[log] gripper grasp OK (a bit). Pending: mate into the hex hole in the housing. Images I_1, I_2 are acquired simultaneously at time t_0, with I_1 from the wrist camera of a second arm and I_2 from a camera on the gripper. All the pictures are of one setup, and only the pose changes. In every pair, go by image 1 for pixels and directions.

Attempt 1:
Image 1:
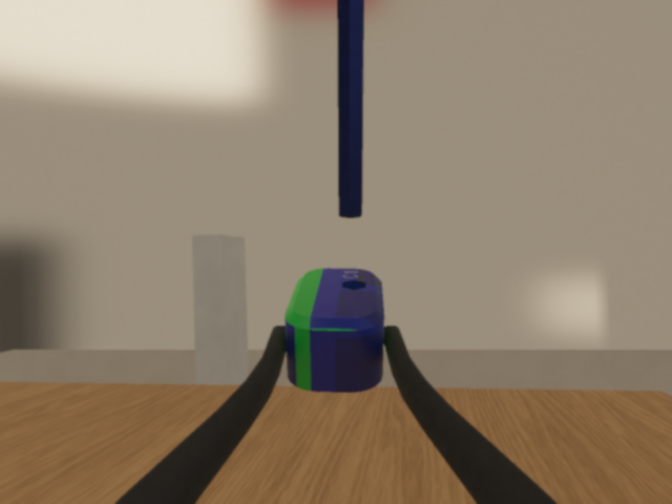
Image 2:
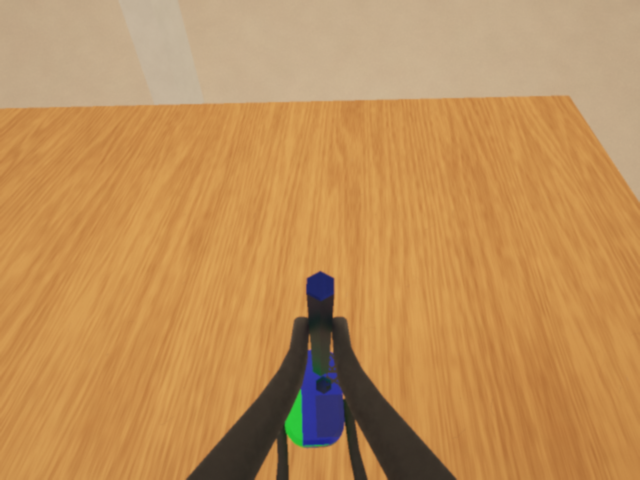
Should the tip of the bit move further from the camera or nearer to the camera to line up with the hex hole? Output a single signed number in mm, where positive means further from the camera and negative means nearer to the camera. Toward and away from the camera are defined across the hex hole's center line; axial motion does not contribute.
-3.2

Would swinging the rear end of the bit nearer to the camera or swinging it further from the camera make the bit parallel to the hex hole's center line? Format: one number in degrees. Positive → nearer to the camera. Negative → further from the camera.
0.0

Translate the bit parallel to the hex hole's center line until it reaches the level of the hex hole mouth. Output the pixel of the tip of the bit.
(350, 280)

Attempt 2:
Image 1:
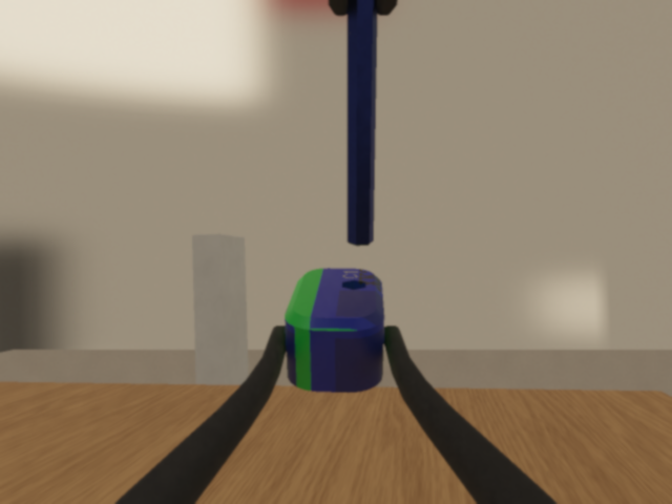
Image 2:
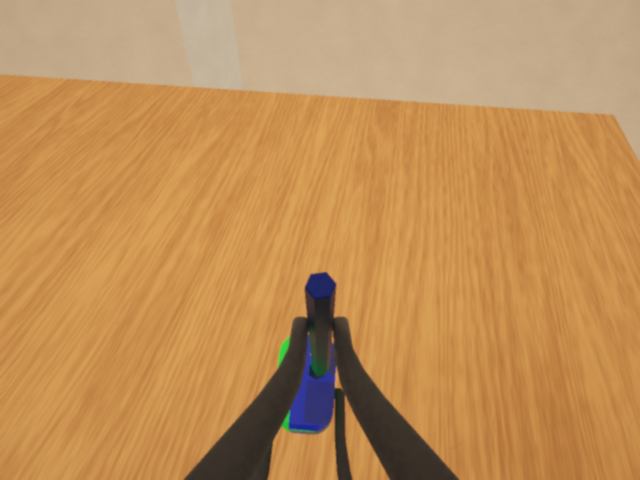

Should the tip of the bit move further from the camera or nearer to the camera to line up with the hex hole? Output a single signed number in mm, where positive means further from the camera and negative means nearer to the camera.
0.8

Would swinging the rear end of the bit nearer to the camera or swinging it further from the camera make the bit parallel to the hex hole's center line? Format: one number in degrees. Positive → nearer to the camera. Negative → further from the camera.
0.0

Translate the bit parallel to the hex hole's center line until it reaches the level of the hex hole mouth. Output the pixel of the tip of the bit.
(360, 286)

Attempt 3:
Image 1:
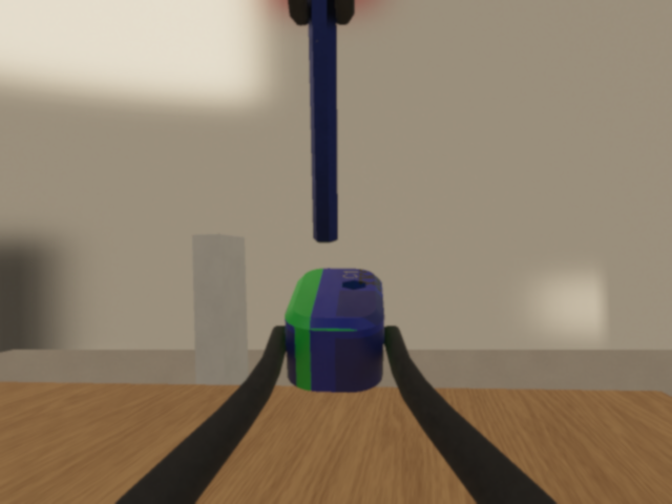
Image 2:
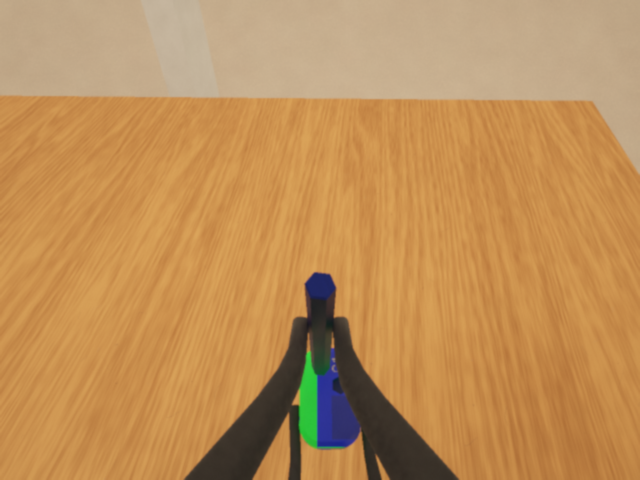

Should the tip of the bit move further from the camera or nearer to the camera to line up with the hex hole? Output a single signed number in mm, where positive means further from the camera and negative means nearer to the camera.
-4.6

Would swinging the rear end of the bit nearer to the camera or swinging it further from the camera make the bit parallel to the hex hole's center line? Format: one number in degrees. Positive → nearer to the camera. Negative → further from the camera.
0.0

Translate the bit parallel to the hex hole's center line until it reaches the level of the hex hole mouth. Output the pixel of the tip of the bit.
(326, 278)

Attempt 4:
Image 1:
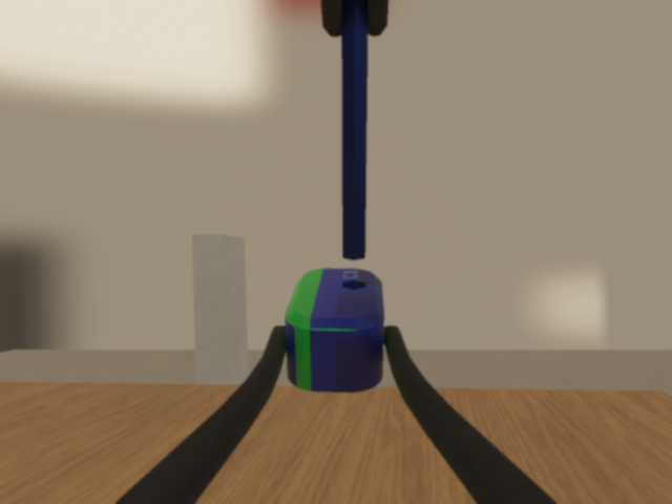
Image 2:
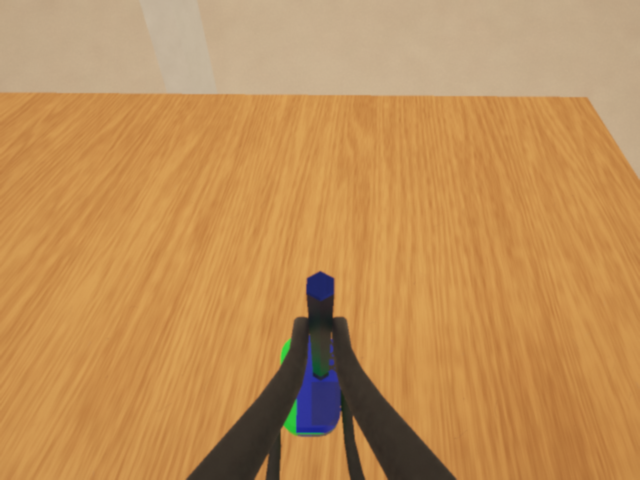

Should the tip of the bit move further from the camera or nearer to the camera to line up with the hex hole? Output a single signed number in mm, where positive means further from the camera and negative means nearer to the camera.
0.0

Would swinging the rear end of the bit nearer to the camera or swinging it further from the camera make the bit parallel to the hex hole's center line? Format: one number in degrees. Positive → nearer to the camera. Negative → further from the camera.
0.0

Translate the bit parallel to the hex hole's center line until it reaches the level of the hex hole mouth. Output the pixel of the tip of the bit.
(353, 284)

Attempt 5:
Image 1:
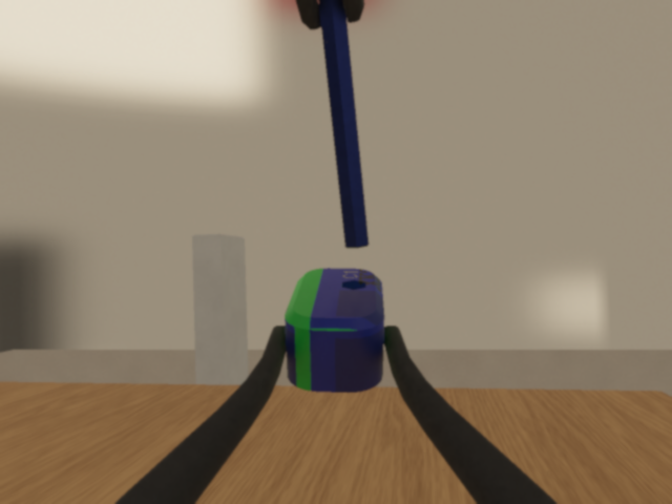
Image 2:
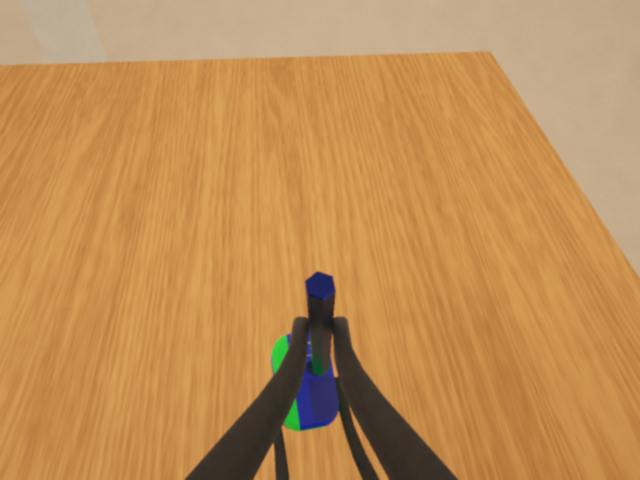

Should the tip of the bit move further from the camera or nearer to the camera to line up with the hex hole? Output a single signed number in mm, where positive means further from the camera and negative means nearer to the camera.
1.3

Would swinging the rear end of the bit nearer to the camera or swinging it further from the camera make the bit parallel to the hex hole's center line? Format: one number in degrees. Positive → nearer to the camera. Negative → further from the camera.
6.1

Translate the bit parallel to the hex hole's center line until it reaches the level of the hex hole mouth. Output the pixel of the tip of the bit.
(357, 286)
